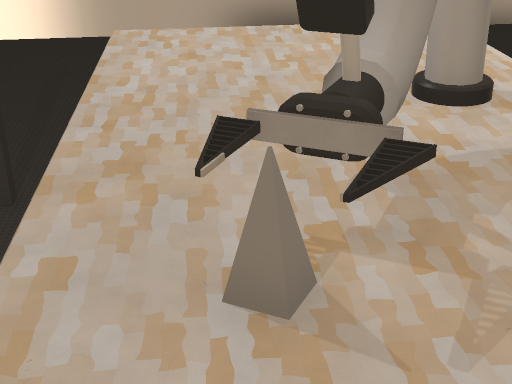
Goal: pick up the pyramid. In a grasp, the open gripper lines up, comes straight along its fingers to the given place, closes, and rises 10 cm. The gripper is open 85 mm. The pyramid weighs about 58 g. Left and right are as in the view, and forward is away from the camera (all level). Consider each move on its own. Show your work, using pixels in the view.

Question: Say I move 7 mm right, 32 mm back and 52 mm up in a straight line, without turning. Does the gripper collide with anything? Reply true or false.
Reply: Path of the gripper's tip: [268, 185] to [283, 115]
Height above the table: 72 mm to 124 mm
Nothing is in the way.
Answer: false

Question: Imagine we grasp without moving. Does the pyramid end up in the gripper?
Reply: Open fingertips: [202, 173] and [339, 197]
Their height above the table: 72 mm
Way in: clear.
The fingers overlap it by 7 mm from their tips.
Width at the pads: 13 mm
Once gripped, the pads press on it about 15° from head-on.
Weight: about 58 g
Center of mass: [270, 256]
The pads can hold that.
Answer: Yes.

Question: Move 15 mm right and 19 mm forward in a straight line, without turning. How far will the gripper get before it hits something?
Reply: Path of the gripper's tip: [268, 185] to [292, 171]
Height above the table: 72 mm to 72 mm
Nothing is in the way.
Answer: All the way

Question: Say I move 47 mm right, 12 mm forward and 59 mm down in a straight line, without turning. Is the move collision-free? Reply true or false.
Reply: Path of the gripper's tip: [268, 185] to [343, 262]
Height above the table: 72 mm to 13 mm
After 66 mm, the body of the gripper hits the table at [382, 202].
Answer: false

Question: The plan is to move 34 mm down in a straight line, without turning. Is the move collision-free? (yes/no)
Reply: Path of the gripper's tip: [268, 185] to [268, 236]
Height above the table: 72 mm to 38 mm
Nothing is in the way.
Answer: yes

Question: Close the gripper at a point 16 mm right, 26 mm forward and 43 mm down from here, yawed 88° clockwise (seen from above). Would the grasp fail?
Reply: Open fingertips: [268, 262] and [312, 202]
Their height above the table: 29 mm
Way in: a finger hits the pyramid at [286, 269].
Answer: Yes
